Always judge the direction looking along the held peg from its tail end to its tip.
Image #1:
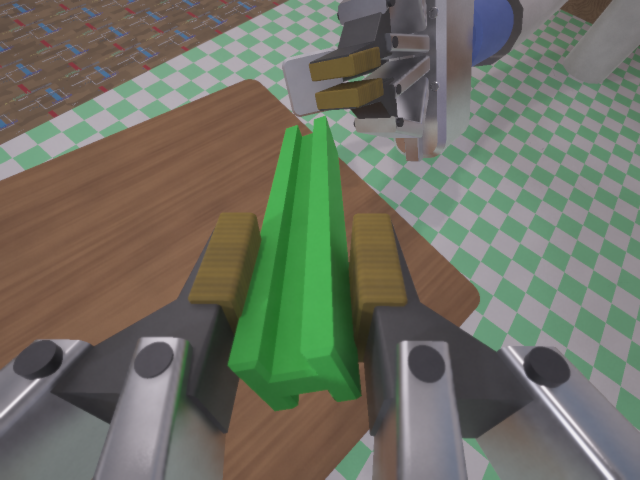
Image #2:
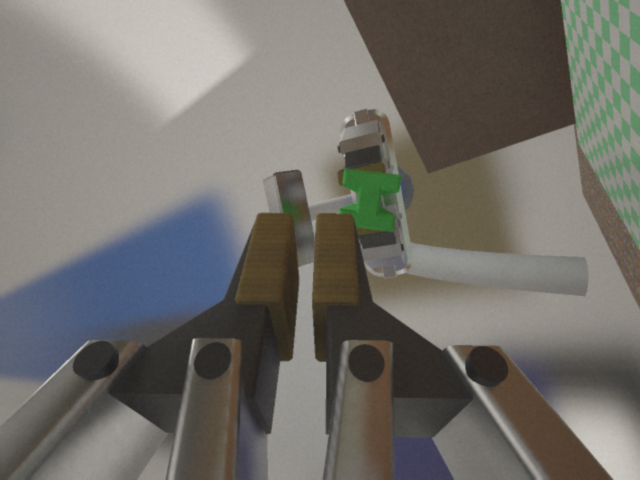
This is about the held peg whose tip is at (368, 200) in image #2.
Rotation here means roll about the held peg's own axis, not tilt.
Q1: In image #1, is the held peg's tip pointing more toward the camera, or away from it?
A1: Away

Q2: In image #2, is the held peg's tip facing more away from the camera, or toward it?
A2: Toward

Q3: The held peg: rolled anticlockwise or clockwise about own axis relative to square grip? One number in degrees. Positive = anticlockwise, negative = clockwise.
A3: 18
